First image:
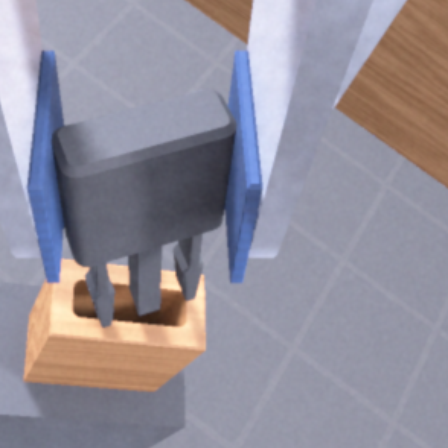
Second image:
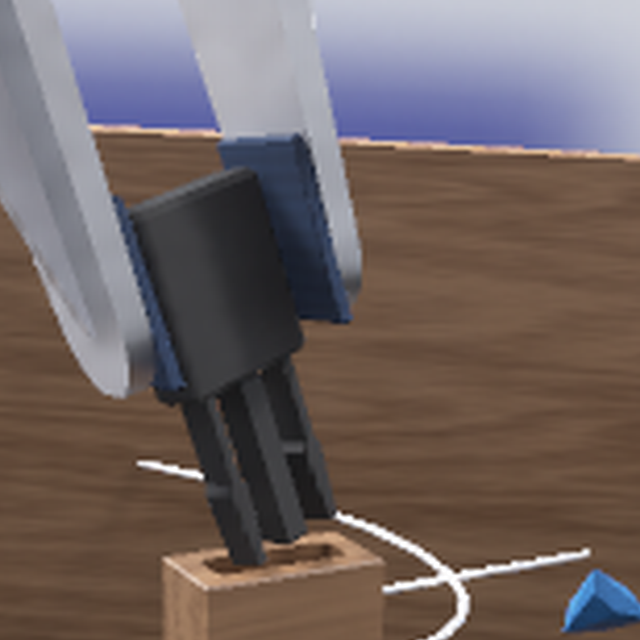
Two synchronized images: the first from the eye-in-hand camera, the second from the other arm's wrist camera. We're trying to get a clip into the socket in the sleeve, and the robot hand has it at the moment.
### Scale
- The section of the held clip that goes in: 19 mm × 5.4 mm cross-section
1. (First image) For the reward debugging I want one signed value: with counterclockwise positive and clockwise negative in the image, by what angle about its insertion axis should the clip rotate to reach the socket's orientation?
-19.2°
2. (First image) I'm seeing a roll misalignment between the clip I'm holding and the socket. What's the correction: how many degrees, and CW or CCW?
19.2° CW
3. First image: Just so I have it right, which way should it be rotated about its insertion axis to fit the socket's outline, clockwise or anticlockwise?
Clockwise
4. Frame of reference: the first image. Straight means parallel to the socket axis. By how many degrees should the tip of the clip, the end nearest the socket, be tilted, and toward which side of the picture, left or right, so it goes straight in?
14.9° to the left
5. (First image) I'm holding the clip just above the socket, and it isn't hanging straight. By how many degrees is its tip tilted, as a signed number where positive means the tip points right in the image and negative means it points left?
14.9°
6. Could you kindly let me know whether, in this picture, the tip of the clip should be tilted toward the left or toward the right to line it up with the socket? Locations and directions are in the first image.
The tip should be tilted toward the left.
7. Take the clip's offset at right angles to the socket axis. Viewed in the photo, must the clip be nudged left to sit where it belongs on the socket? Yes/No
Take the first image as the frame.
Yes
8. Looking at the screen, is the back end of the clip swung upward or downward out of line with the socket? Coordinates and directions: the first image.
upward
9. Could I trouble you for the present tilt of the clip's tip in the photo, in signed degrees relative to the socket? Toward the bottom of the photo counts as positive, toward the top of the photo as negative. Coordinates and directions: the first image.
+8.0°
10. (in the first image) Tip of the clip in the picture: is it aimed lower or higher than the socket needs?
lower
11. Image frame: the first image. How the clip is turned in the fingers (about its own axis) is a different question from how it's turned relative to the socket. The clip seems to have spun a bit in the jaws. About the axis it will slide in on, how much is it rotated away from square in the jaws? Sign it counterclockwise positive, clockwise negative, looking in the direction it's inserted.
19.2°
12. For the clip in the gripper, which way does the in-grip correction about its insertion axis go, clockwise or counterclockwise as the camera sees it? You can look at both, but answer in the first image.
clockwise
